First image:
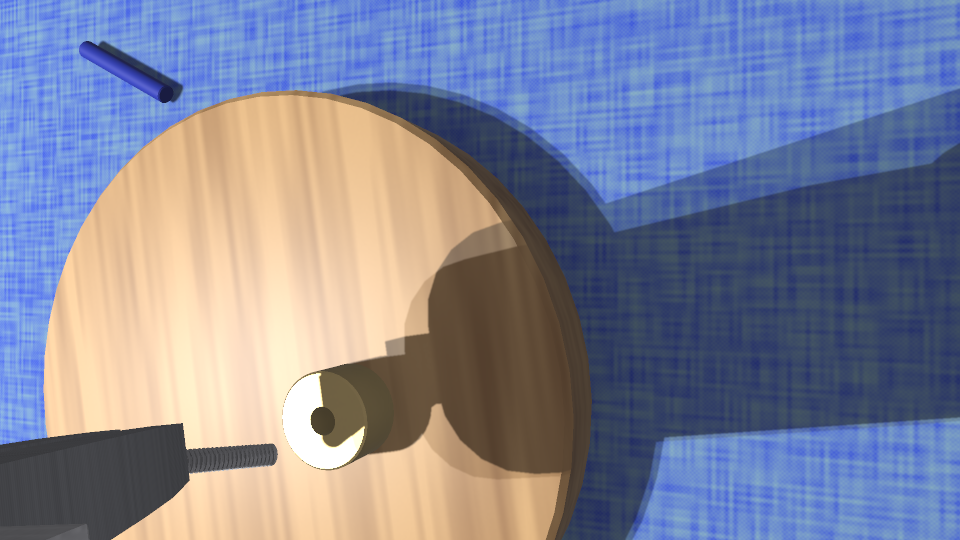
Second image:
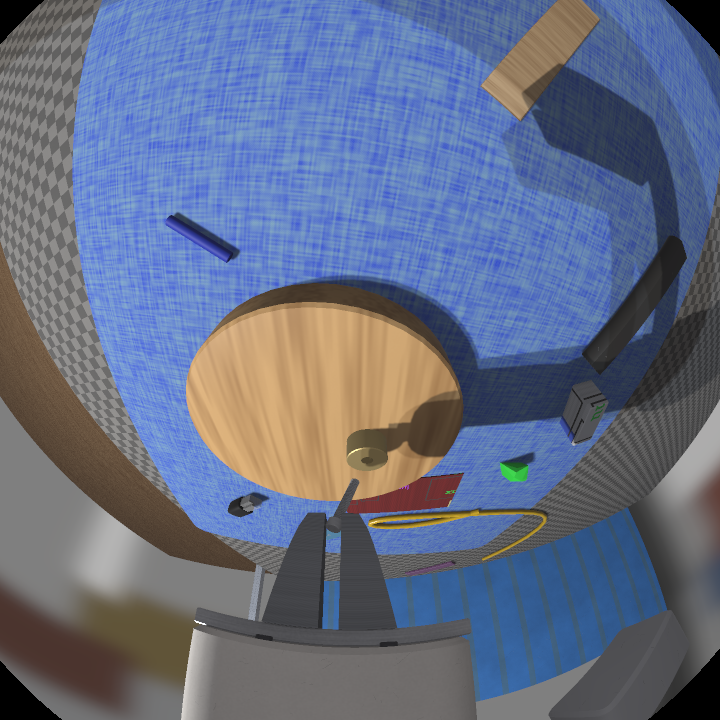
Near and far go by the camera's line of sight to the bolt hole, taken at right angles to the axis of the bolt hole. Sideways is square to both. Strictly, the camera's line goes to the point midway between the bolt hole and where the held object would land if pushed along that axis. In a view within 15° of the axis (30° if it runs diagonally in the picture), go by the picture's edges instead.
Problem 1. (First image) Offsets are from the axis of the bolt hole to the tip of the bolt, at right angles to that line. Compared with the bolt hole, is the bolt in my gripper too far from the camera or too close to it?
It's too far from the camera.
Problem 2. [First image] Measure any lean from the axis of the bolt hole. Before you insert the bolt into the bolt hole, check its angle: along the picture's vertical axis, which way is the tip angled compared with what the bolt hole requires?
Down
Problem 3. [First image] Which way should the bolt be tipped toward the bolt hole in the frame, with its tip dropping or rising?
rising
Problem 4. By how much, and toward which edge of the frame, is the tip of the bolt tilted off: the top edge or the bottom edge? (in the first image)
15° toward the bottom edge
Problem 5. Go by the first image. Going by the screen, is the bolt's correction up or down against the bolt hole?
The correction is up on the screen.
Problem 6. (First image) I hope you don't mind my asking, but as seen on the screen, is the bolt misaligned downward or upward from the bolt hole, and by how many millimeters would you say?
Downward, 2.3 mm
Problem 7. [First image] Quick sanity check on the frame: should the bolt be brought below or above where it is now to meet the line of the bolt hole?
Above
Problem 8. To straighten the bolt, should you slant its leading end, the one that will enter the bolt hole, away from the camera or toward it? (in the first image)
away
